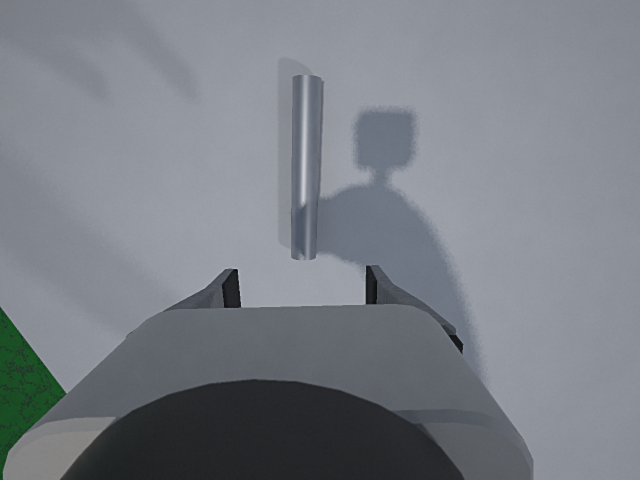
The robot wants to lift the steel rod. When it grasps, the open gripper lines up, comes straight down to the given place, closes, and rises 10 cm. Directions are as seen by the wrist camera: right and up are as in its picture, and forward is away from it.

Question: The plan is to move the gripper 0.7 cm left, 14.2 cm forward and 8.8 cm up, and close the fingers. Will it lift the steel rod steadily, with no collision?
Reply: Yes.
